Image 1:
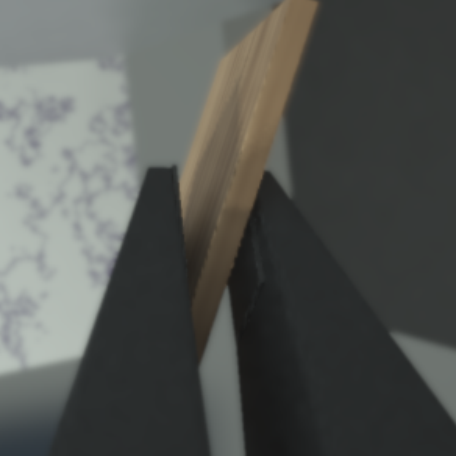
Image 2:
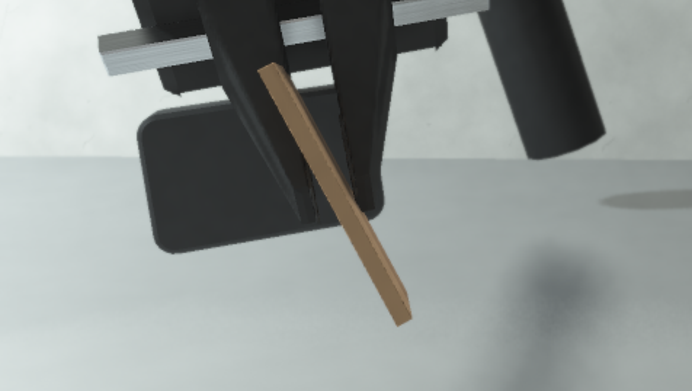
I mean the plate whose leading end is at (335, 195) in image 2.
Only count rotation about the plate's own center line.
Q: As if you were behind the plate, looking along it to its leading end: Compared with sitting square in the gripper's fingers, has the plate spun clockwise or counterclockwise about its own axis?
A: Clockwise
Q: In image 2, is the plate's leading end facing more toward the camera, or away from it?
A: Toward
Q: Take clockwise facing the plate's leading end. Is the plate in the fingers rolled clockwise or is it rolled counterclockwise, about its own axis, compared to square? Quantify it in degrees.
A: 17° counterclockwise
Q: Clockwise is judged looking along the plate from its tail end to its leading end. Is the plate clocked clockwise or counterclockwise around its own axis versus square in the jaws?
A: Clockwise
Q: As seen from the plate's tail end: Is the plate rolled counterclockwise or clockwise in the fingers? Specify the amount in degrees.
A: 17° clockwise
